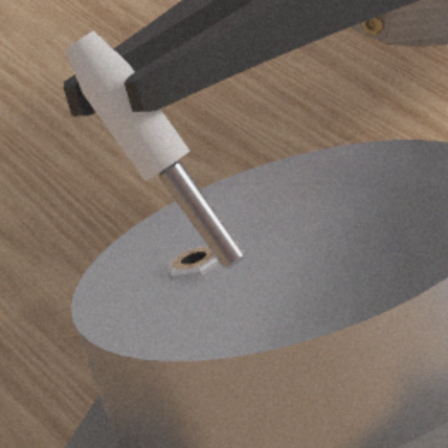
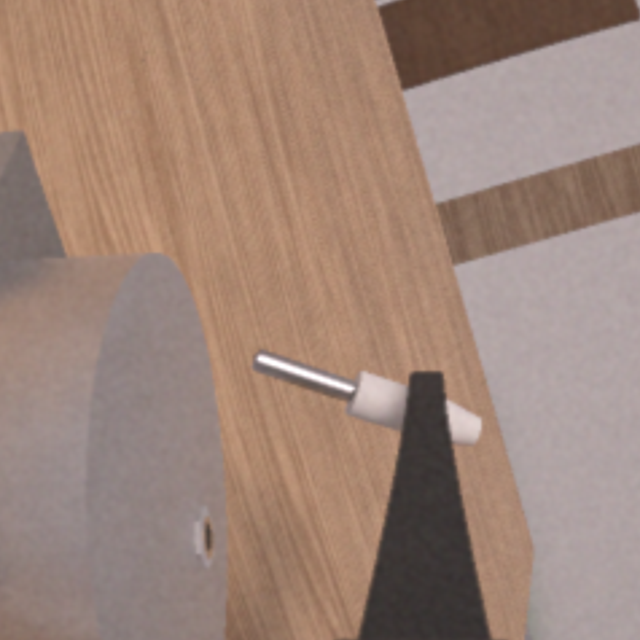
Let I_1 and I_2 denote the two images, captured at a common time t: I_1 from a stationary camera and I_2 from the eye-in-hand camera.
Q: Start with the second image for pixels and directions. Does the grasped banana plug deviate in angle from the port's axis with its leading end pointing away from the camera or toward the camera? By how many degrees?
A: 15° toward
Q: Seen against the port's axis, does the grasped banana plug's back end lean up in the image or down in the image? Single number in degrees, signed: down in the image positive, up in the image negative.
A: 20
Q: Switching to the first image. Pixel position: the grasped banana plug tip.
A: (236, 263)
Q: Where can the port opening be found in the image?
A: (193, 258)
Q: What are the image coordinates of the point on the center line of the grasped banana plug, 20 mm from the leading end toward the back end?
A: (159, 155)
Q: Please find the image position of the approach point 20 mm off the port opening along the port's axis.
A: (159, 151)
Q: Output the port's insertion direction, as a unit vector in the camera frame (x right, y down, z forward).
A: [0.23, 0.92, 0.31]
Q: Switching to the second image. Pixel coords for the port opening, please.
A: (208, 537)
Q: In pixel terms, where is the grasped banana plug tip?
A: (253, 358)
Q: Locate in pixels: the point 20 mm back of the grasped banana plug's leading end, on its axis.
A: (364, 396)
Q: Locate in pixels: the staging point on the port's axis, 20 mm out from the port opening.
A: (326, 534)
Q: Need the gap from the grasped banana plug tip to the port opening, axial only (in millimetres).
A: 9.2
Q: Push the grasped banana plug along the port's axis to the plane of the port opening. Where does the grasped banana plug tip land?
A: (200, 360)
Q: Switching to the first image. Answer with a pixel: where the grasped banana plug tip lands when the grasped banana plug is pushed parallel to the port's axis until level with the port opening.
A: (252, 316)
